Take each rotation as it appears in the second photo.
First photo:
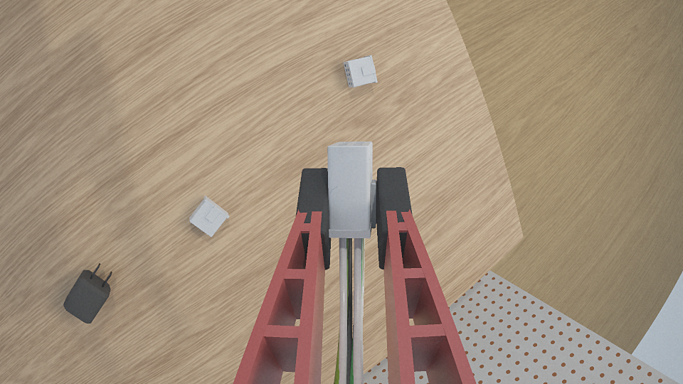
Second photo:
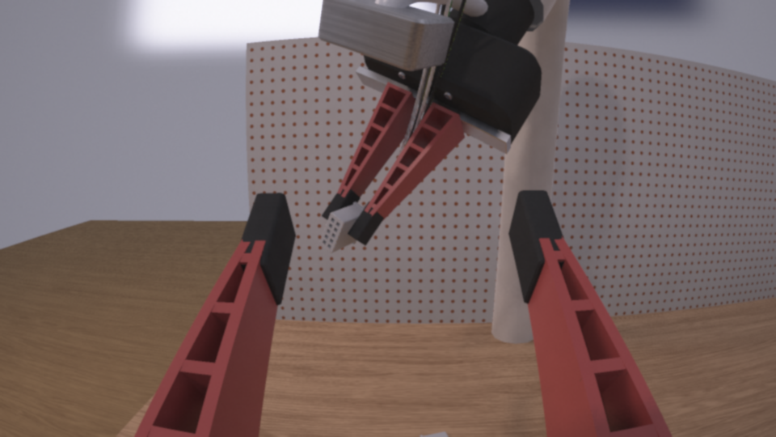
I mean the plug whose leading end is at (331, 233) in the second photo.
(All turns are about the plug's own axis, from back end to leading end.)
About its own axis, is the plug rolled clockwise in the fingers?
Yes
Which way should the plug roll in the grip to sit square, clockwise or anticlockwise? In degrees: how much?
Anticlockwise, 5 degrees
